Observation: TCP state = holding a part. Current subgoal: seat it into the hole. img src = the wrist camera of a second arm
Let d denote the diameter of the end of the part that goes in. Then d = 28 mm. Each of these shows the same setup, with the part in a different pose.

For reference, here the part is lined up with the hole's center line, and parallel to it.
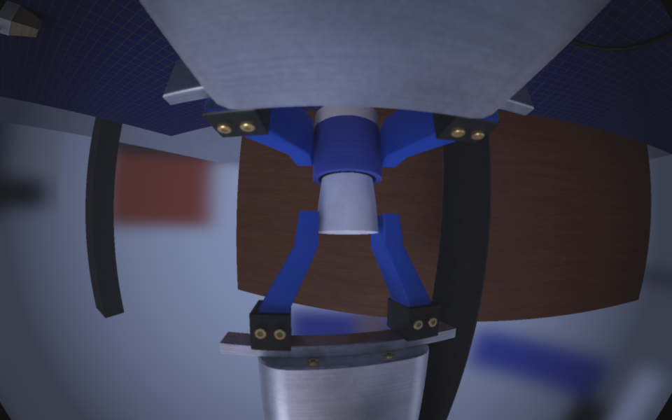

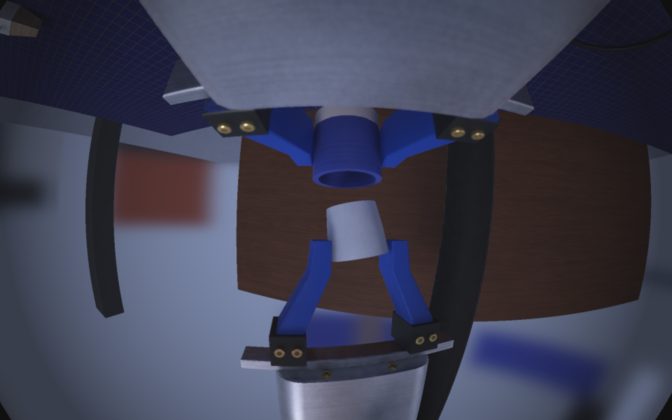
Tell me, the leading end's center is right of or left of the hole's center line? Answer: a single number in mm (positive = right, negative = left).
2
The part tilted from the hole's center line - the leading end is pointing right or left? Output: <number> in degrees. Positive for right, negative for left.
-9
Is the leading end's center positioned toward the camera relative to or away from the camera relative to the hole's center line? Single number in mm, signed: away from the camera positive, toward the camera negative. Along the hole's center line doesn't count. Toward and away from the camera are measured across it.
6
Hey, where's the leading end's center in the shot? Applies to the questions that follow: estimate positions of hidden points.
(350, 206)

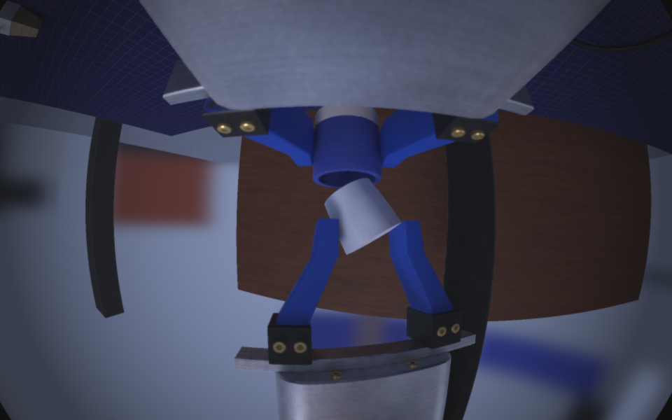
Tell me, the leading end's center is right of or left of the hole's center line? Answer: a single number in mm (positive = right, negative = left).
0
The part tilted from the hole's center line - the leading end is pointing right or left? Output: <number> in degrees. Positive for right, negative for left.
-29
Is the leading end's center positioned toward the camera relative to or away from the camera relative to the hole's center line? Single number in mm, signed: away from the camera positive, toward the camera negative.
0
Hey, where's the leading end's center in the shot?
(347, 192)

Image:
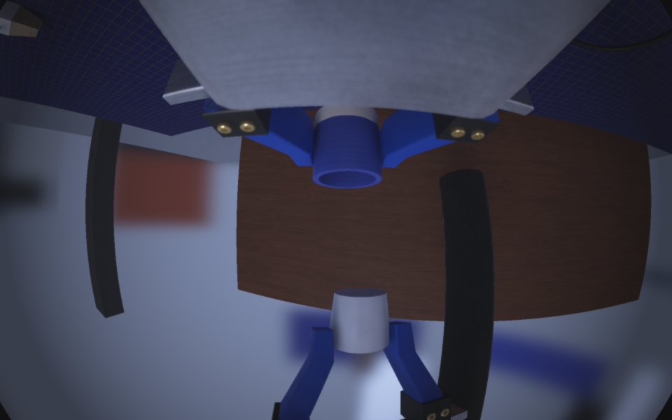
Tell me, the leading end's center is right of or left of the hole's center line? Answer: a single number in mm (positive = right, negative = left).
7
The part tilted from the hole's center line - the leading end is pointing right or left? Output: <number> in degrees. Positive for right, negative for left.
0
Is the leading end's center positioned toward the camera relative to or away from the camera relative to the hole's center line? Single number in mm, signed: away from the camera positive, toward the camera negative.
2
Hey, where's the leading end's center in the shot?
(360, 292)

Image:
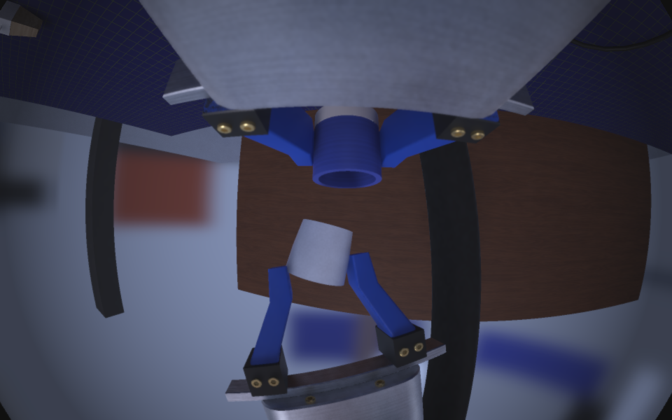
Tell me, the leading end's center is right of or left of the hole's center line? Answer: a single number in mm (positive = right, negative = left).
-9
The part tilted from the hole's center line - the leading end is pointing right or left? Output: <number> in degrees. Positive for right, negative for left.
14
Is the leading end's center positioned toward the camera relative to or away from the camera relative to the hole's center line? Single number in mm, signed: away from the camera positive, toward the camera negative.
3
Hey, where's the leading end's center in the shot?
(327, 226)

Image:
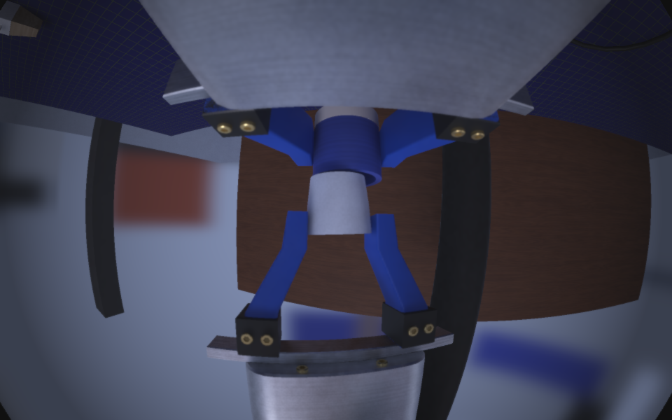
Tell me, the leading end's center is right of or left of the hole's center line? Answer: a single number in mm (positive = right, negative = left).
-5
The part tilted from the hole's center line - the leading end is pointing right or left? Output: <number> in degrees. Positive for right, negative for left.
-2
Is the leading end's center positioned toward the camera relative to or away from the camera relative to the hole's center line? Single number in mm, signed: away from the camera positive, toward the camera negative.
-7
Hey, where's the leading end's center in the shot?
(337, 178)

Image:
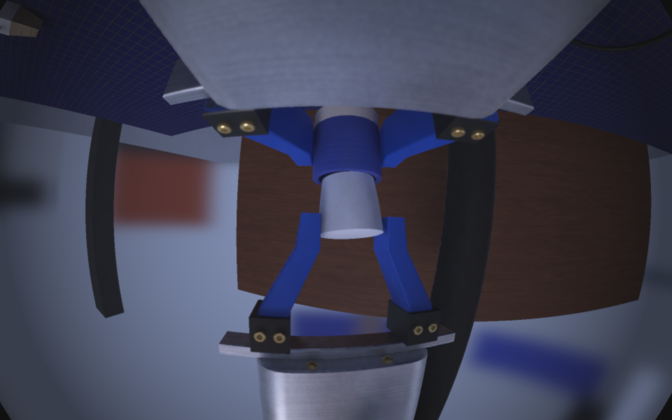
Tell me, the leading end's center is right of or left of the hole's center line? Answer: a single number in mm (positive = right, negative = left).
0
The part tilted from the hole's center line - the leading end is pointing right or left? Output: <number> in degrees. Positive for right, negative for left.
-3
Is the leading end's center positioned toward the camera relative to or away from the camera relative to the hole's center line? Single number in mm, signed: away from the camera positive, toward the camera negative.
-2
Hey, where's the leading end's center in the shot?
(347, 181)

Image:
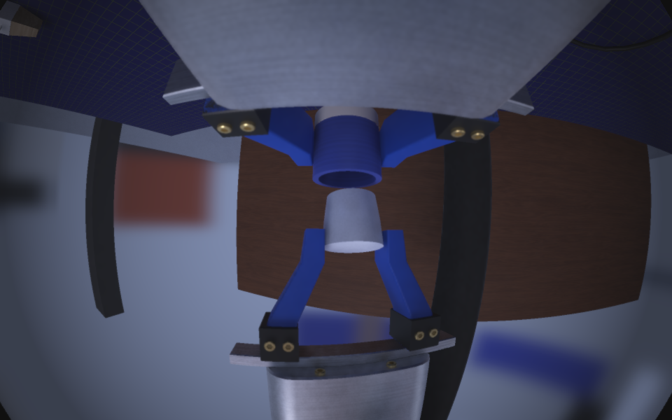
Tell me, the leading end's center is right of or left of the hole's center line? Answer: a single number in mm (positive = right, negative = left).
2
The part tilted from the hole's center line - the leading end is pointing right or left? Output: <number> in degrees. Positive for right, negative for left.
-2
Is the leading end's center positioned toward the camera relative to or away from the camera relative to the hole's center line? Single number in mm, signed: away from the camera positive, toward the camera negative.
7
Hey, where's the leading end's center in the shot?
(351, 198)
